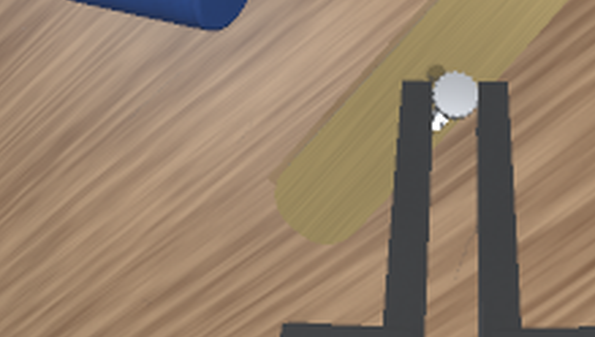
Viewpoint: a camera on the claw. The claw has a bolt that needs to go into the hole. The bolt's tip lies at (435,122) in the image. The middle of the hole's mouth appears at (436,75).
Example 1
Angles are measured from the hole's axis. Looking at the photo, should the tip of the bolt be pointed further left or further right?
It should be pointed further right.
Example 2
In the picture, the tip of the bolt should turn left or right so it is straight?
right
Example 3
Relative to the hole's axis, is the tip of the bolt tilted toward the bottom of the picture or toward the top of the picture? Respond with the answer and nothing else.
Down
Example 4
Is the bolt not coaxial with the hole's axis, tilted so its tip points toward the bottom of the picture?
Yes
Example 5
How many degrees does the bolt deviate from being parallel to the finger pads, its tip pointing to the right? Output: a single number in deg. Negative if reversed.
-9
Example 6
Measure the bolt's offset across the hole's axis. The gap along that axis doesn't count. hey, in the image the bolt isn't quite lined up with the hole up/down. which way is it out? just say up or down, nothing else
down
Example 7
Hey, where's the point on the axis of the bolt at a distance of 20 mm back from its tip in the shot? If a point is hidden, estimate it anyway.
(454,96)
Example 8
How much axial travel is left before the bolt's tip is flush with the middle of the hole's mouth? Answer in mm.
Unclear when looking along the axis: roughly 0 to 16 mm. A side view would settle it.
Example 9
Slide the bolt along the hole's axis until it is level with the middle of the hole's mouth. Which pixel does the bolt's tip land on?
(435,114)
